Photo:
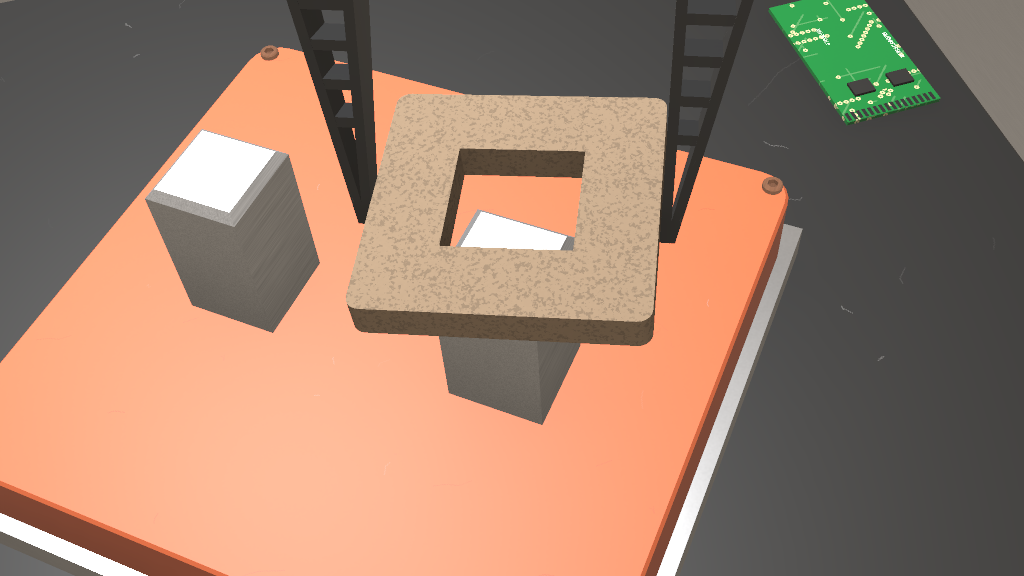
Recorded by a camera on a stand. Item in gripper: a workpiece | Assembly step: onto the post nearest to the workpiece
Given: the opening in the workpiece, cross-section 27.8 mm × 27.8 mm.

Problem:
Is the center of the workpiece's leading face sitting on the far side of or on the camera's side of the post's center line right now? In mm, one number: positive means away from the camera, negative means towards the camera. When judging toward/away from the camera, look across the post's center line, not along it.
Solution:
7
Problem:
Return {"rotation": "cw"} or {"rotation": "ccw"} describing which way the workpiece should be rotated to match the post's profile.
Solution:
{"rotation": "cw"}
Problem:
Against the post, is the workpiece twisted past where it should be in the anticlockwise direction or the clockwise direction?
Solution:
anticlockwise
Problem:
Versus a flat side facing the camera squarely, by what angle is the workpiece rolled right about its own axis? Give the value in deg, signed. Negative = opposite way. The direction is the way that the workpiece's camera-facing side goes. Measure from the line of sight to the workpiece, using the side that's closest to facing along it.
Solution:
-13
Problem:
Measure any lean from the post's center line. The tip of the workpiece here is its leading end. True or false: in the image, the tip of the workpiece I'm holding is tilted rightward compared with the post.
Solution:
True
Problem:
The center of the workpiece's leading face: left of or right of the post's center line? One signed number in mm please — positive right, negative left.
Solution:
3
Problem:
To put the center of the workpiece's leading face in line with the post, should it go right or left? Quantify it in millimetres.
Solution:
left, 3 mm
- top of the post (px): [505, 257]
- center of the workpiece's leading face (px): [517, 223]
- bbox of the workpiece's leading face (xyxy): [351, 120, 667, 347]
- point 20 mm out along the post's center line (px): [499, 194]
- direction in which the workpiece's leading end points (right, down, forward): [0.10, 0.61, 0.79]
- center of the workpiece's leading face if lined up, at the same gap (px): [504, 247]
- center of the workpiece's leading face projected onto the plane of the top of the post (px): [518, 233]
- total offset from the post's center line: 7 mm
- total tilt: 3°
